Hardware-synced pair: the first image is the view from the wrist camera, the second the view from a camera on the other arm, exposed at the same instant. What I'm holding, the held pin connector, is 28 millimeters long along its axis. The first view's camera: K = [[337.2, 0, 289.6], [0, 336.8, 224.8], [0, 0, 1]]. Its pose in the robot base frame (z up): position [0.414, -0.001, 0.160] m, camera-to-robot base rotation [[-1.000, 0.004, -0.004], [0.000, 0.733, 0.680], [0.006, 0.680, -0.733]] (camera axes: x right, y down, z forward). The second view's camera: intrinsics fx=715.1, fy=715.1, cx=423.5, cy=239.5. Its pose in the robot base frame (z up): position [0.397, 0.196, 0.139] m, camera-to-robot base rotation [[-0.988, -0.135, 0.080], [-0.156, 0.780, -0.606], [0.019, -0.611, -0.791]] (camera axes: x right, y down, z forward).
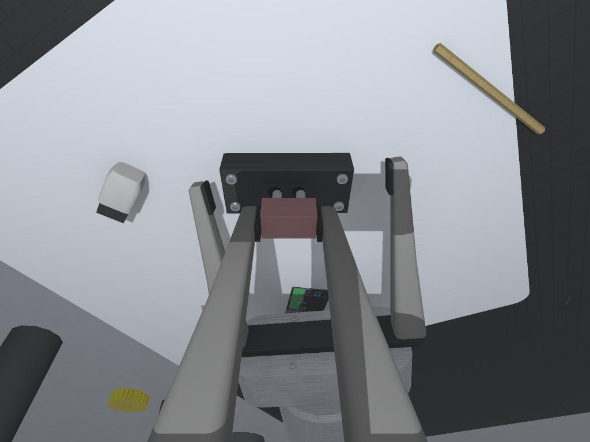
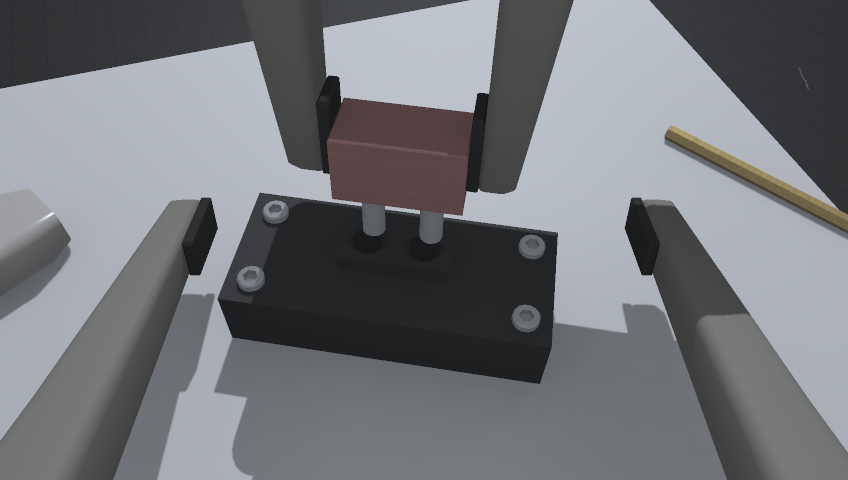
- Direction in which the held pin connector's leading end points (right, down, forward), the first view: [0.00, -0.62, 0.79]
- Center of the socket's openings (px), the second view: (396, 241)
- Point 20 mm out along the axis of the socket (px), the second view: (395, 177)
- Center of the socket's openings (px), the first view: (286, 193)
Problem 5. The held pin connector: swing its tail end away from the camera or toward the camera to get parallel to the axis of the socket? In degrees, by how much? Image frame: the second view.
Toward, 4.8°
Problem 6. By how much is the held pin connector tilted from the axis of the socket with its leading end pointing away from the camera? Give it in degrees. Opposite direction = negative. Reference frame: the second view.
-4.8
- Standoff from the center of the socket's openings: 2 mm
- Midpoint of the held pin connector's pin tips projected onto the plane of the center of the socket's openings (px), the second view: (402, 238)
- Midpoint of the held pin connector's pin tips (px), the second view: (402, 231)
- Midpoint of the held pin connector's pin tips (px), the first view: (288, 193)
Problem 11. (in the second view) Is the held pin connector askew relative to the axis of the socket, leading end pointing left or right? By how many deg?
Left, 0.6°
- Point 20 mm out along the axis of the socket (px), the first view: (286, 218)
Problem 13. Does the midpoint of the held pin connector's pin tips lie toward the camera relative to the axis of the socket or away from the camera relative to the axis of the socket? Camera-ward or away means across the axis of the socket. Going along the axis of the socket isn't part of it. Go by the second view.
Away
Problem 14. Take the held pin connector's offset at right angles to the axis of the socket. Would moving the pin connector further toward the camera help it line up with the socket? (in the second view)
Yes
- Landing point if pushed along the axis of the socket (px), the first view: (288, 191)
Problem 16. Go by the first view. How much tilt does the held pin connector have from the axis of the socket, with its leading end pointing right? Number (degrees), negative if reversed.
+0.3
